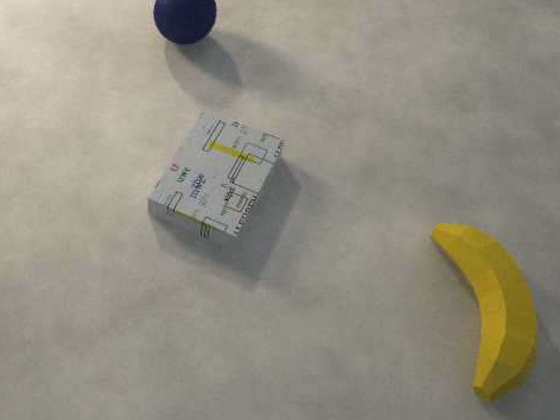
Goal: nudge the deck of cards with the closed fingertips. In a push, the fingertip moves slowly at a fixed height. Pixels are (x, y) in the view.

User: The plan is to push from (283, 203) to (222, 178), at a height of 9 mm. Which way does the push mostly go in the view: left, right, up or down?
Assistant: left

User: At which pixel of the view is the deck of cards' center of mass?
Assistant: (217, 176)

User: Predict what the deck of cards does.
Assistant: It slides along with almost no turn.
